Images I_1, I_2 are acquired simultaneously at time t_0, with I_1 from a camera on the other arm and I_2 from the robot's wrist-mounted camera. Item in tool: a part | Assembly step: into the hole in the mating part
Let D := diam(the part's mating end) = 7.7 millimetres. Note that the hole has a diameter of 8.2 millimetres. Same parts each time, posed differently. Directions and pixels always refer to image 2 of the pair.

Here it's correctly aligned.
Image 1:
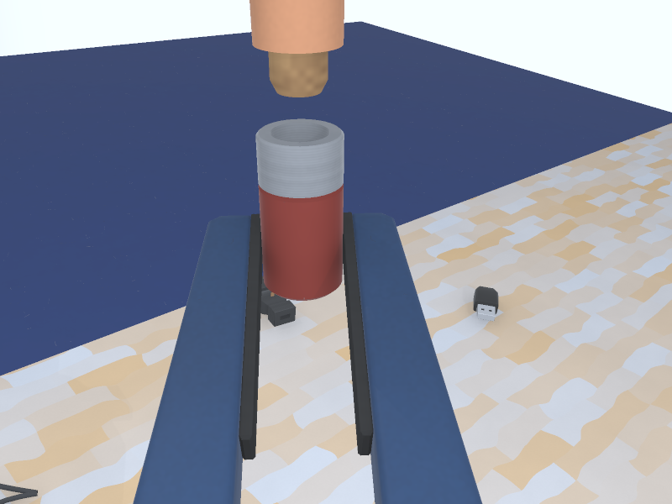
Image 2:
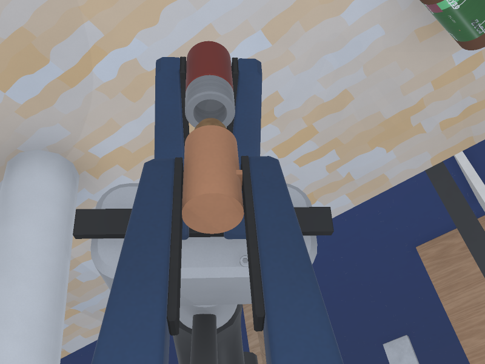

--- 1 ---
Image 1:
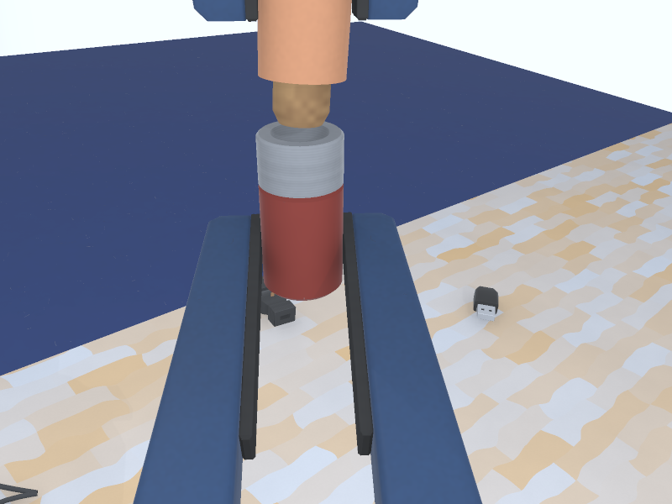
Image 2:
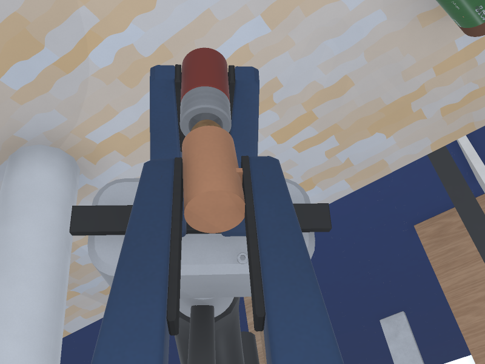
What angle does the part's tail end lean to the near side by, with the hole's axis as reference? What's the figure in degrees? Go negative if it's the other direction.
5
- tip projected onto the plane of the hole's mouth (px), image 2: [206, 126]

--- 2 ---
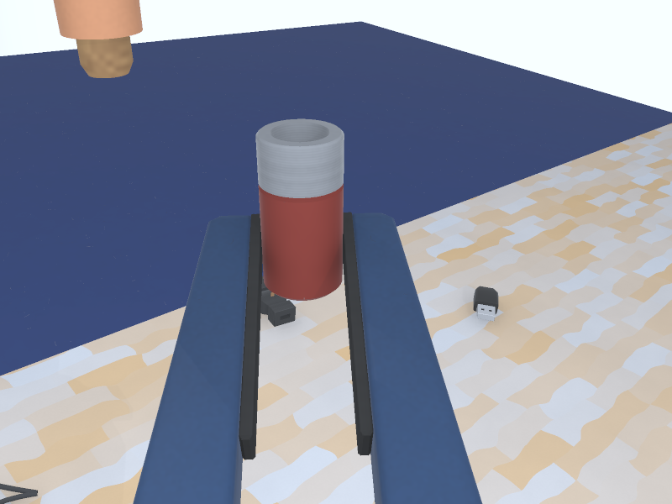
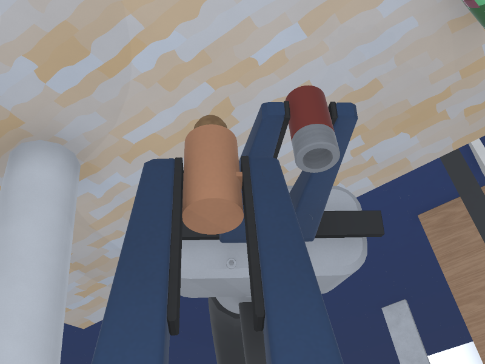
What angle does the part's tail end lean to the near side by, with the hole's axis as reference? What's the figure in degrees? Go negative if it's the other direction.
0
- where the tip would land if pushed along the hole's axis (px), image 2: [210, 112]

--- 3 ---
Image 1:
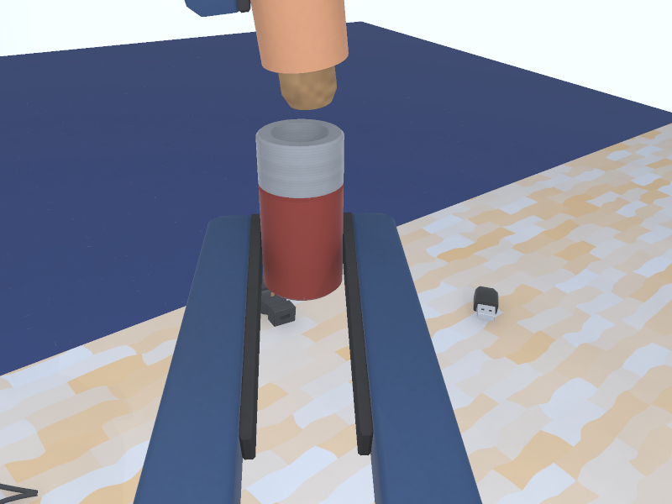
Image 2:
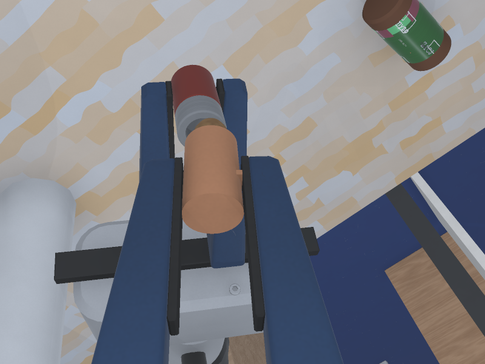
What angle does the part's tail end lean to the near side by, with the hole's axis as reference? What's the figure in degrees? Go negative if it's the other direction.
-4
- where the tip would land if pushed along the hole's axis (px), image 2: [208, 120]
